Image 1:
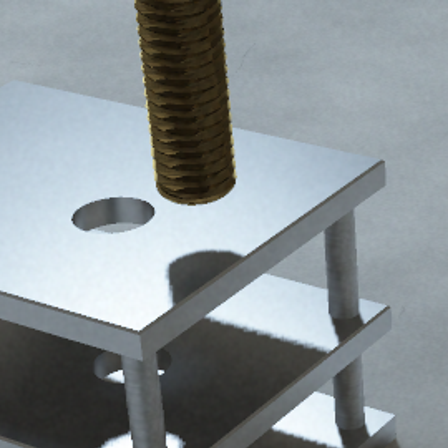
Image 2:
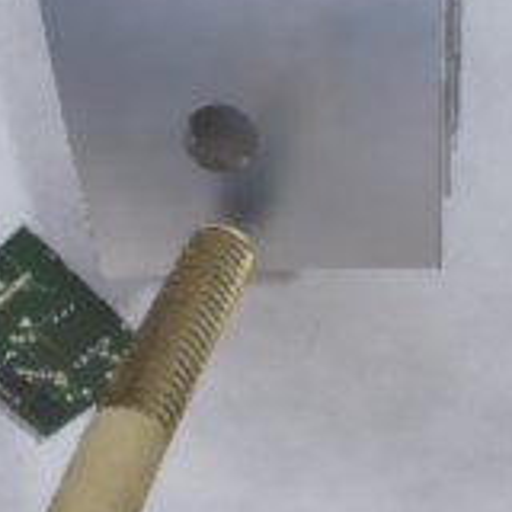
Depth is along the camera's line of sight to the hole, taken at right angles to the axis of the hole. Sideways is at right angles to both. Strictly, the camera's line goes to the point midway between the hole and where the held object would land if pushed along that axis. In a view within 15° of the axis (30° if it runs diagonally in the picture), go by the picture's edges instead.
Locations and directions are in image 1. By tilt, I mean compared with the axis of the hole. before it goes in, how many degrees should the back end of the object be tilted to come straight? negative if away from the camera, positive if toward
-8°
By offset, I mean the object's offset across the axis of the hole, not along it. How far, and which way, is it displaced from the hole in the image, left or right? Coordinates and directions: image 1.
13 mm right
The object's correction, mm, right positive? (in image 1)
-13 mm
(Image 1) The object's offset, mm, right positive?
13 mm
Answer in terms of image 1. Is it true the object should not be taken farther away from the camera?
No
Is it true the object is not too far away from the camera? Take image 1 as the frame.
Yes
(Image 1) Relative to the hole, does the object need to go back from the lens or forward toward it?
Back from the lens, 10 mm.
